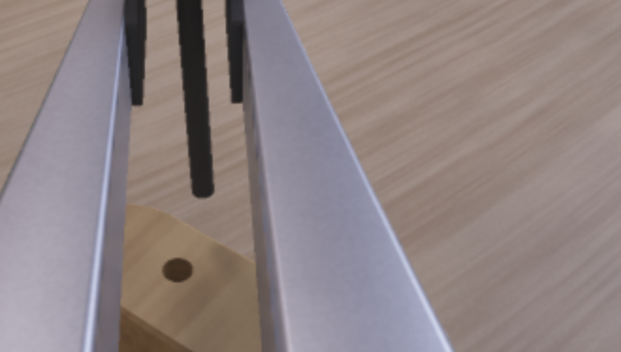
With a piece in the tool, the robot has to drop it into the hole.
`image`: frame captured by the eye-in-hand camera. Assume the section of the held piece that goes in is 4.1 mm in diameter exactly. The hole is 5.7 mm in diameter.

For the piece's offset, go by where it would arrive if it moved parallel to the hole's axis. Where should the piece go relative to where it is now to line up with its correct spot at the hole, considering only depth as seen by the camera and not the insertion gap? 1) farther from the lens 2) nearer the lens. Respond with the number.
2
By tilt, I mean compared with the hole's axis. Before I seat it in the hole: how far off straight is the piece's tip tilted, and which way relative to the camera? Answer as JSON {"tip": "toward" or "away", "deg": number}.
{"tip": "toward", "deg": 5}
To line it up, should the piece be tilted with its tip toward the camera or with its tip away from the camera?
Tilt it 5° with its tip away from the camera.
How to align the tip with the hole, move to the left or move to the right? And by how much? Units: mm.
5 mm left
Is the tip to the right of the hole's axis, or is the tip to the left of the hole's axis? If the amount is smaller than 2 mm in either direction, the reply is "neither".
right
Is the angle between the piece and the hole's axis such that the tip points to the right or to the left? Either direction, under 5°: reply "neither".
neither
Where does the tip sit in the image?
(203, 192)
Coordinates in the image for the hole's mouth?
(177, 270)
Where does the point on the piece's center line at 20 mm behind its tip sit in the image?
(196, 104)
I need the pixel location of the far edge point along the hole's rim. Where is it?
(177, 257)
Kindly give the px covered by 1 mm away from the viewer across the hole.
4.3
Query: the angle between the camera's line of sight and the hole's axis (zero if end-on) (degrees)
37
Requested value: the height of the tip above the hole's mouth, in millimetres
11
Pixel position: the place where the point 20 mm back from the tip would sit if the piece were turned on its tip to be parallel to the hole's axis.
(200, 110)
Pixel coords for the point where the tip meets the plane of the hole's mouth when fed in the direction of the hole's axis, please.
(204, 232)
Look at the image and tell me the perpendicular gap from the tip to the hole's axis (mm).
10
